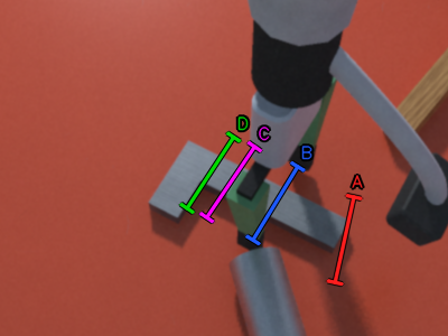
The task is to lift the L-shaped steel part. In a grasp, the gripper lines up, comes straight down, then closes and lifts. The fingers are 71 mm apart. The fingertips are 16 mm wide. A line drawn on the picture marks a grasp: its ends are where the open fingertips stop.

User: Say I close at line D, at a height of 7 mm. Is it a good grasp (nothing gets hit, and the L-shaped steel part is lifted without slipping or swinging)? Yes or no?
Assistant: No
